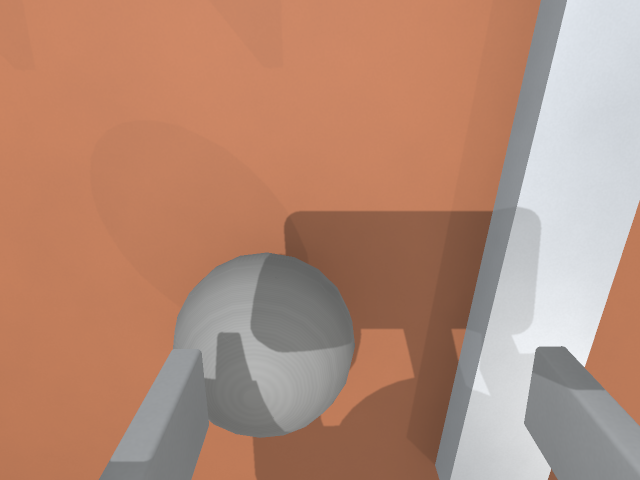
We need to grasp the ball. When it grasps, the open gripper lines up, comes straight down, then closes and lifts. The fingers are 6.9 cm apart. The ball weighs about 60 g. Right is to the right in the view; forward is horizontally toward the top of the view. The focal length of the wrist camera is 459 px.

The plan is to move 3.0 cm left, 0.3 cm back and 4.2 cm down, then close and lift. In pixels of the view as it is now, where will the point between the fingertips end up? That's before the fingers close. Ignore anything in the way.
[253, 308]

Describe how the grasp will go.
It's held firmly, and lifts cleanly.
